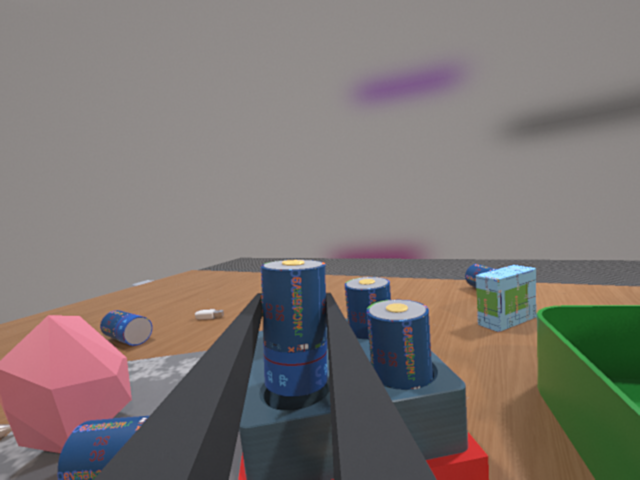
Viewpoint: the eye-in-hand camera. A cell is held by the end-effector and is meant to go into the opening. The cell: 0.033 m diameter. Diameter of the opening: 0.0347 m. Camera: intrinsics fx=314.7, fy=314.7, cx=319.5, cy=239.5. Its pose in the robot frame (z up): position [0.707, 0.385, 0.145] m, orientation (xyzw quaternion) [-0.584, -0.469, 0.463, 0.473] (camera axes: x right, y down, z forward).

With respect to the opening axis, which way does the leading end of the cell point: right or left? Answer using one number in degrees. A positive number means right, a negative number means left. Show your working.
Leading end at [296, 379]
50 mm back along its center line: [293, 285]
If it were straight, that would be at [285, 287]
The difference has a component of 8.3 px right
At about 1.97 px/mm, that's 8.3 / 1.97 = 4.2 mm
Its back end leans asin(4.2 / 50) = 5° that way, so its leading end points left
Answer: -5
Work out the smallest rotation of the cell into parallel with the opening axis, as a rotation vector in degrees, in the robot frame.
[5, 2, 0]
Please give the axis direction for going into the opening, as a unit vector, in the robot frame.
[0.00, 0.00, -1.00]
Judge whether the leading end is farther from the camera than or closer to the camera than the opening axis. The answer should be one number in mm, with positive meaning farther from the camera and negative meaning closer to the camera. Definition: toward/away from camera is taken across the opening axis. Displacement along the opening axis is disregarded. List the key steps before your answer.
Leading end at [296, 379], opening at [295, 386]
Gap along the axis ≈ 5.6 mm
Pushed straight in, it lands at [297, 388]
Its miss has a component of 2.4 px closer to the camera
Scale that way ≈ 1.08 px/mm
Offset = 2.4 / 1.08 = 2.2 mm
Answer: -2.2
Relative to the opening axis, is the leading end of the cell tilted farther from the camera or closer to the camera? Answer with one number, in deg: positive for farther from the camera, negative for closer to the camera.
-2
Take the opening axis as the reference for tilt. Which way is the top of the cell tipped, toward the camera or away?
away
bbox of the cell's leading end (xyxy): [264, 364, 327, 396]
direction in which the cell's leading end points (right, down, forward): [0.02, 1.00, 0.08]
